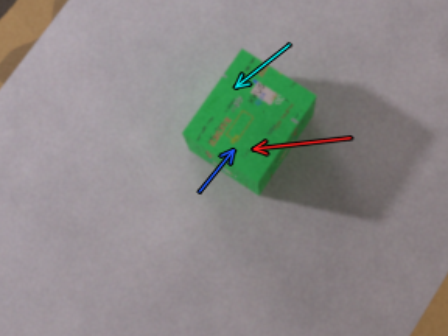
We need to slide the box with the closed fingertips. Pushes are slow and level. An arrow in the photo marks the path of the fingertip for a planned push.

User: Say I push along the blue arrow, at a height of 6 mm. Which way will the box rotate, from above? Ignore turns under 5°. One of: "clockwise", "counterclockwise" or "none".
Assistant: none
